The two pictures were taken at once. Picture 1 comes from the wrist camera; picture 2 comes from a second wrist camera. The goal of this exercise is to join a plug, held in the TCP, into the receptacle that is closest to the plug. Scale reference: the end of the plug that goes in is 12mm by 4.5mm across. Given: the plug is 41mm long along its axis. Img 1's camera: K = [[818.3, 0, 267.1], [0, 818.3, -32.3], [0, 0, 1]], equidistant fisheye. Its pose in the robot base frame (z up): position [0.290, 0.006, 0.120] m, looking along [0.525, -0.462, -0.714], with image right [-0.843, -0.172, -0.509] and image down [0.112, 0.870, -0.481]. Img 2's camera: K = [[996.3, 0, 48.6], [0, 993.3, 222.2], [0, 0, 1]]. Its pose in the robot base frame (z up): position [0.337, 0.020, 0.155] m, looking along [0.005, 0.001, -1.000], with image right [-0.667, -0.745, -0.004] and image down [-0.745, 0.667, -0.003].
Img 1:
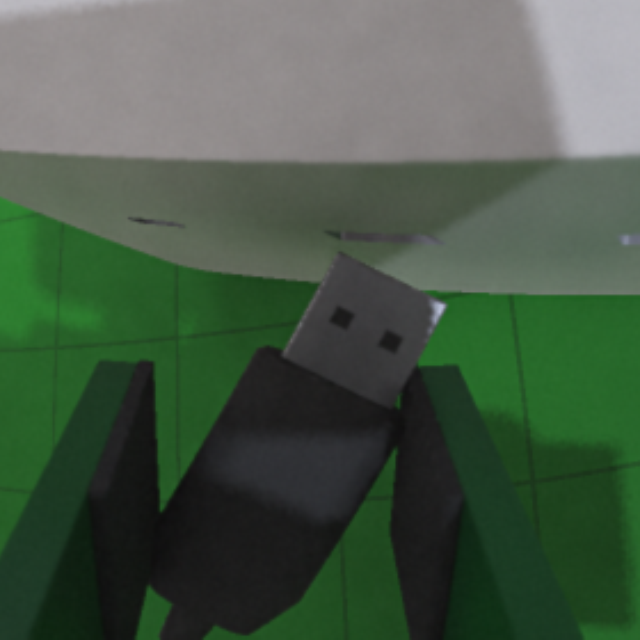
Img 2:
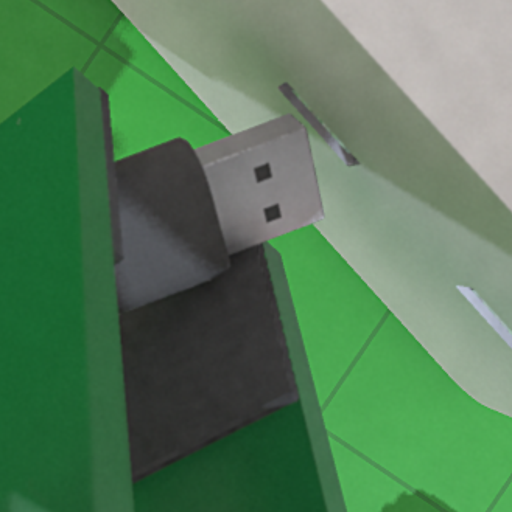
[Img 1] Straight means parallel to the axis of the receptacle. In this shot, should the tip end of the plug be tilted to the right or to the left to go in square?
It should be tilted to the left.
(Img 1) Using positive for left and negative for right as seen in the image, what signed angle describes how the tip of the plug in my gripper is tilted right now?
-19°
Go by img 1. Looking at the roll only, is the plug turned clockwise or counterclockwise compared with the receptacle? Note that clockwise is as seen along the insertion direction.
clockwise
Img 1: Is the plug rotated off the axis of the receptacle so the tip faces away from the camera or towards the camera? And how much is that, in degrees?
towards, 8 degrees
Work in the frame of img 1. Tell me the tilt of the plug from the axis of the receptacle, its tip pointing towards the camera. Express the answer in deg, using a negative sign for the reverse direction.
8
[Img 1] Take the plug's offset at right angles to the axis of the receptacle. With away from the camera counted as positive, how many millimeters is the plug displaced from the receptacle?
-2.9 mm
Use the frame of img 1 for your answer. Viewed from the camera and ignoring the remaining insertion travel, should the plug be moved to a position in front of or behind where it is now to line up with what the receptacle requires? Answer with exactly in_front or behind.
behind
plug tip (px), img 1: (392, 277)
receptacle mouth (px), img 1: (383, 238)
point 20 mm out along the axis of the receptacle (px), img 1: (354, 427)
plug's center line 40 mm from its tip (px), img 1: (204, 598)
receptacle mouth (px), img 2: (318, 125)
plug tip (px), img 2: (308, 166)
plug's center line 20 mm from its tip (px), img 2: (139, 230)
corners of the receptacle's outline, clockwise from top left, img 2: (276, 87), (286, 81), (361, 164), (348, 166)
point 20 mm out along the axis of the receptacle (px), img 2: (185, 243)
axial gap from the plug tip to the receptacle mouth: 0.44 cm
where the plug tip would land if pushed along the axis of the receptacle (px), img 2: (338, 139)
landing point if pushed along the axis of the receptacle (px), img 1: (397, 234)
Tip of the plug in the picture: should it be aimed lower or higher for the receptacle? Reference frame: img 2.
higher
